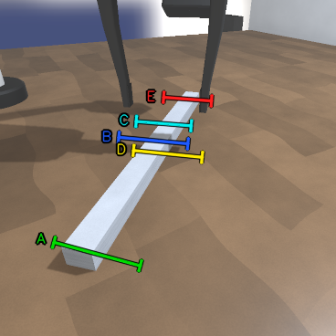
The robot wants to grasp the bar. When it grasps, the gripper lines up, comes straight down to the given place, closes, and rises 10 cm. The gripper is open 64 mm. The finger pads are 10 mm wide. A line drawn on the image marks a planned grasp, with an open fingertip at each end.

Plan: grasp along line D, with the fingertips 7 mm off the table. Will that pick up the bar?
Yes
